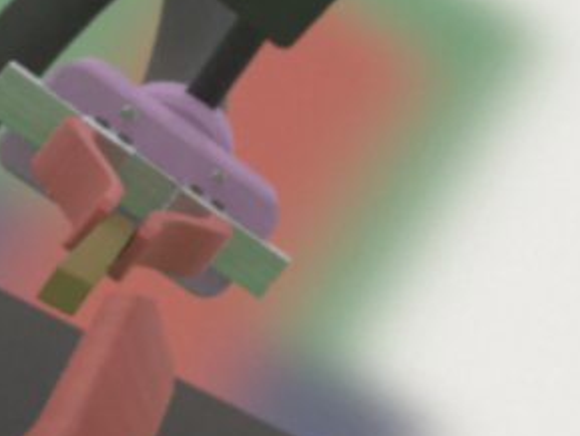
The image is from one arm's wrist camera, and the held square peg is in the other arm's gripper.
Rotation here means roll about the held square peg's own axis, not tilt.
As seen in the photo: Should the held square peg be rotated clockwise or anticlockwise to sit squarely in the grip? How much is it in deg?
Clockwise, 5°
